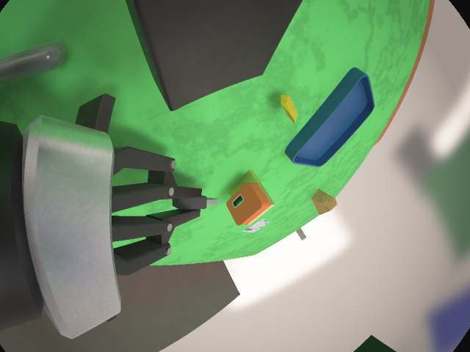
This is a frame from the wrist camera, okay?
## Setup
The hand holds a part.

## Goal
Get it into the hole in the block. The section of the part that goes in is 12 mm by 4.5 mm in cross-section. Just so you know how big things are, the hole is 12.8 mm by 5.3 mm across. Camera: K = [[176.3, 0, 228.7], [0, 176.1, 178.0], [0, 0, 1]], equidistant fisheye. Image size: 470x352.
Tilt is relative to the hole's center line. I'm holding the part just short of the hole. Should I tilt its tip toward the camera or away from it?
Away from the camera.

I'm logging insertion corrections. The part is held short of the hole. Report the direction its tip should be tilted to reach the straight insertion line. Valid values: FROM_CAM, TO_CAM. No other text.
FROM_CAM

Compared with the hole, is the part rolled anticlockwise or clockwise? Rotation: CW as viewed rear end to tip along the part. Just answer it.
clockwise

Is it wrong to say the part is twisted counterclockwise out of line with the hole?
Yes

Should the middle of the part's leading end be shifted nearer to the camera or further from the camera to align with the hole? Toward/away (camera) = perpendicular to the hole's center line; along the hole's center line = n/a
nearer

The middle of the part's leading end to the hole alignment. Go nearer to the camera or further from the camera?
nearer

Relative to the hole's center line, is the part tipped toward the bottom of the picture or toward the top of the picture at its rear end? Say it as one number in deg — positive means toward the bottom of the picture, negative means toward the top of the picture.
0

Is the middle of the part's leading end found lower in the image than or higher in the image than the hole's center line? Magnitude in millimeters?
higher, 1.2 mm

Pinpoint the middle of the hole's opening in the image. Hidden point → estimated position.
(237, 201)

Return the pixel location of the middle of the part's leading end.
(213, 200)

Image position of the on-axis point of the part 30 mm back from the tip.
(182, 201)

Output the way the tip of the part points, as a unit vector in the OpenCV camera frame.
[0.77, 0.04, 0.63]

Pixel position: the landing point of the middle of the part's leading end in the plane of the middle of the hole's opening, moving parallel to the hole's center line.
(233, 200)

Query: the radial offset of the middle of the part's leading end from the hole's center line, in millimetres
5.3 mm
